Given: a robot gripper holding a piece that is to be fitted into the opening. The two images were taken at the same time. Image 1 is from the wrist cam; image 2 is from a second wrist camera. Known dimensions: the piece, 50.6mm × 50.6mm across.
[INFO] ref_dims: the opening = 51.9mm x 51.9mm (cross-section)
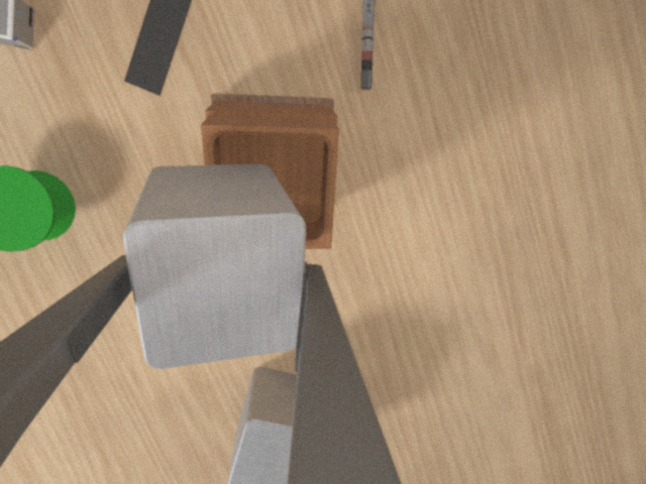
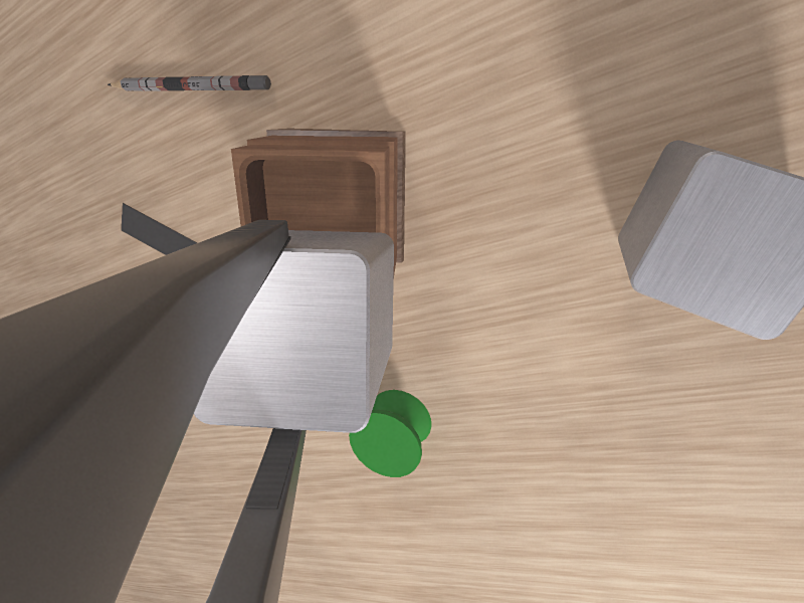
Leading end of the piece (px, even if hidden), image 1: (216, 221)
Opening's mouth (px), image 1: (271, 192)
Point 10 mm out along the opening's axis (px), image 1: (271, 200)
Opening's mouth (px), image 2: (312, 226)
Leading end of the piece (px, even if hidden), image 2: (331, 294)
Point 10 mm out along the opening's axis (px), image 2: (307, 232)
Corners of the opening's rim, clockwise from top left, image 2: (242, 160), (374, 162), (376, 287), (257, 284)
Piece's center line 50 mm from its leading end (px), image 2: (292, 328)
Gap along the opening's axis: 13.8 mm
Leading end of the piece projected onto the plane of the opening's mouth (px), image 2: (336, 282)
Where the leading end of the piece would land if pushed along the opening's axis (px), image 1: (220, 209)
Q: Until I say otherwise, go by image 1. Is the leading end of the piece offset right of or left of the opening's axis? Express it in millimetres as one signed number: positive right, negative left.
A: -21.5
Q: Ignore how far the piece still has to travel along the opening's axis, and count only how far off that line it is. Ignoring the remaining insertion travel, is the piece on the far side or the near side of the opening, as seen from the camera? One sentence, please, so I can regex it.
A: It is on the far side.
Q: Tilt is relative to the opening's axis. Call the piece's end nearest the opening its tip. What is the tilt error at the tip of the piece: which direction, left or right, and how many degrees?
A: Left, 9°
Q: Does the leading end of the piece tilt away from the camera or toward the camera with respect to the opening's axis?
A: Away
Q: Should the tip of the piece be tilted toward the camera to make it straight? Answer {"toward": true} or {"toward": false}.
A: {"toward": true}
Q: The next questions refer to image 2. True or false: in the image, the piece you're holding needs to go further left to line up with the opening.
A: True
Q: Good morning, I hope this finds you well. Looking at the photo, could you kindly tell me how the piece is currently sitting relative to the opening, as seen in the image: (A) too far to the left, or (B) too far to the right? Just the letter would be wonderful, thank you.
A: B
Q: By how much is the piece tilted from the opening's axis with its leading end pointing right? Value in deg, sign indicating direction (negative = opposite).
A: 3
